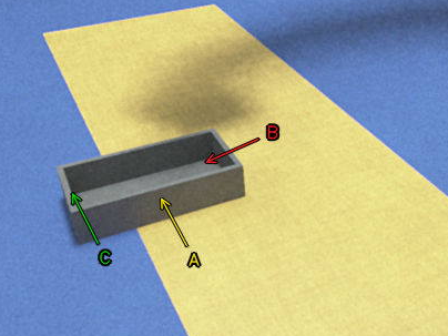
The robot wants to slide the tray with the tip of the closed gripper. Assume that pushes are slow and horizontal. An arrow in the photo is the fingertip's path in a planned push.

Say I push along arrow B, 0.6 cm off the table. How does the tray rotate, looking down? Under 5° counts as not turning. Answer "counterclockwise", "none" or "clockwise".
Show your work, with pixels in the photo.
The push goes from [258, 139] to [206, 161].
In the photo, it goes mostly left.
The center of mass is at [153, 186].
The push's line passes through the center of mass.
Pushing left, through the center of mass, slides it with almost no turn.
Answer: none
